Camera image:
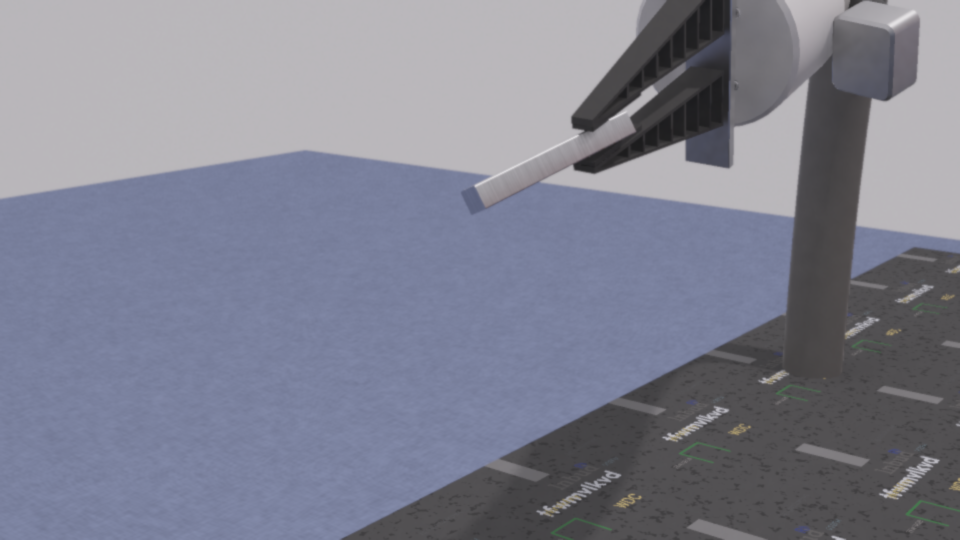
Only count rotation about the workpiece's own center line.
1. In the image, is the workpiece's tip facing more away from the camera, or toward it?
Toward

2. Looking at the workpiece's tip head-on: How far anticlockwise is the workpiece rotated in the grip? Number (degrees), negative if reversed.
31.4
